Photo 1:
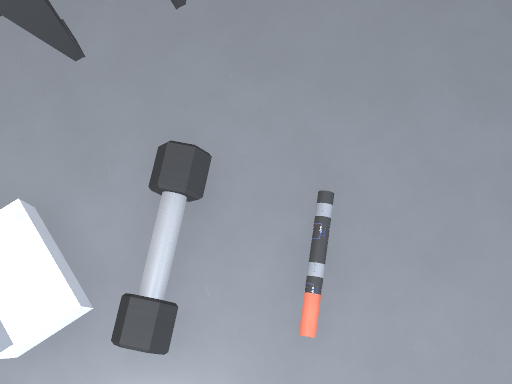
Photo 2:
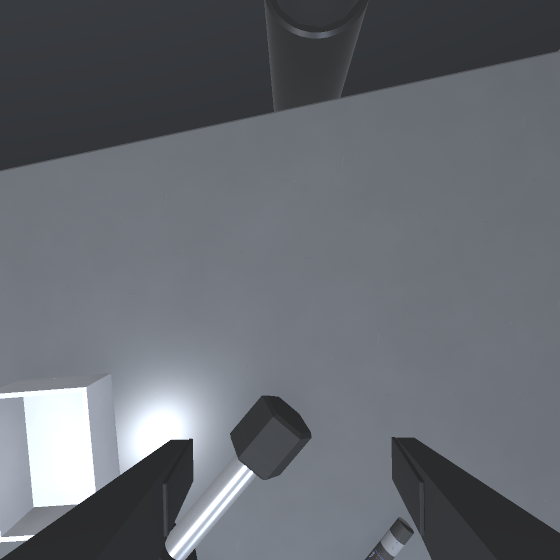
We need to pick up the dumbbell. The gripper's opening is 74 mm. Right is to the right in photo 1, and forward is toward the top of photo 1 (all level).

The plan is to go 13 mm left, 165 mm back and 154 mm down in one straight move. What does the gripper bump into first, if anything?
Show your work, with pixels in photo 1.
Path of the gripper's tip: (126, 24) to (141, 272)
Height above the table: 194 mm to 39 mm
Nothing is in the way.
Answer: Nothing
